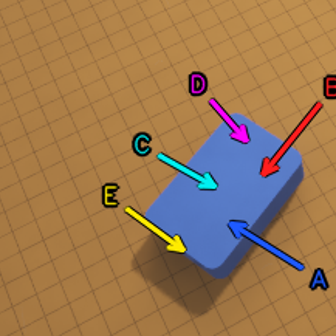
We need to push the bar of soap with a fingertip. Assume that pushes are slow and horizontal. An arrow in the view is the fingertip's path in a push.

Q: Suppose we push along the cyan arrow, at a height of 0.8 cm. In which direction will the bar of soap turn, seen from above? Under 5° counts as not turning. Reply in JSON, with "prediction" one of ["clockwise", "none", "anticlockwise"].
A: {"prediction": "none"}
